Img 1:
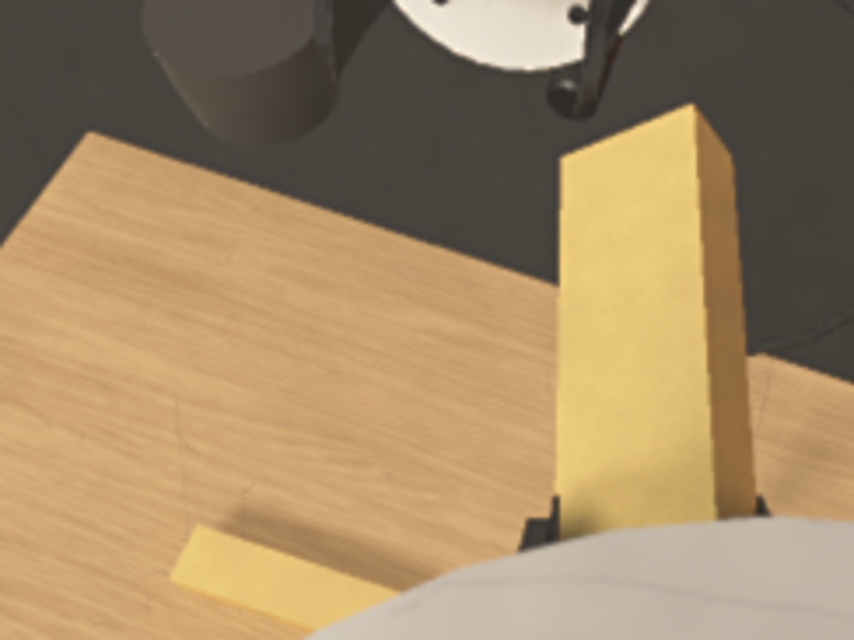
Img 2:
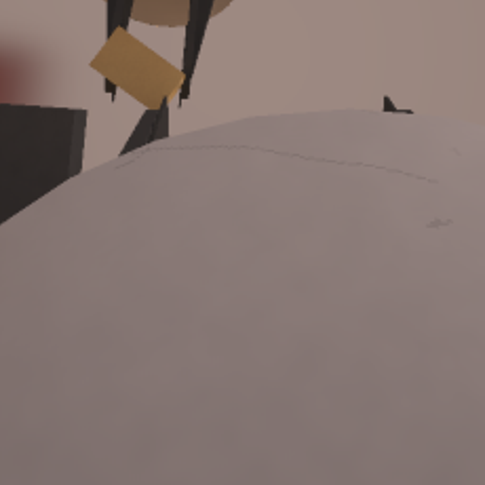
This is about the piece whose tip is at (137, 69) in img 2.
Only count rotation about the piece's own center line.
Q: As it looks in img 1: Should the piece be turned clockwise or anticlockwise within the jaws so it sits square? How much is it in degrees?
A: Clockwise, 31°

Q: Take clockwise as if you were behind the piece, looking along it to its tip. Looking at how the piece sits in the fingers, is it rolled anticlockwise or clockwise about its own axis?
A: Anticlockwise

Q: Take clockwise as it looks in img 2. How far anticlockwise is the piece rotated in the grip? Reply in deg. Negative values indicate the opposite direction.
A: -31

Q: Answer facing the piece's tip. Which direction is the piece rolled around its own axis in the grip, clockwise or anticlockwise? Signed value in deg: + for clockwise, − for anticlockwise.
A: 31

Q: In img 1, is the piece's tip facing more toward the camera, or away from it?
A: Away
